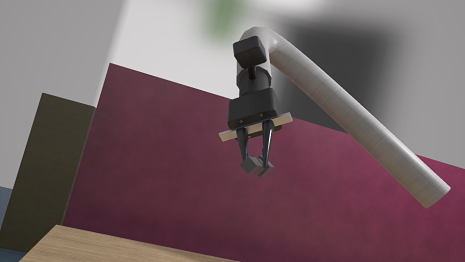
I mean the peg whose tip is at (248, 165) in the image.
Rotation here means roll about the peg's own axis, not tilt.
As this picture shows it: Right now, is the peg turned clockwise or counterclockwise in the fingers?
Counterclockwise
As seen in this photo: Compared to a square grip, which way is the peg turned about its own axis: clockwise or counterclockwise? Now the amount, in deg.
Counterclockwise, 29.2 deg
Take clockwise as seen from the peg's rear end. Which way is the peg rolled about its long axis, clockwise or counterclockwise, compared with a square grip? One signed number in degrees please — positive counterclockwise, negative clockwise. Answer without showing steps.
-29.2
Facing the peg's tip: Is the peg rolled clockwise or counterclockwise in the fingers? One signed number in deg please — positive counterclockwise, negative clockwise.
+29.2
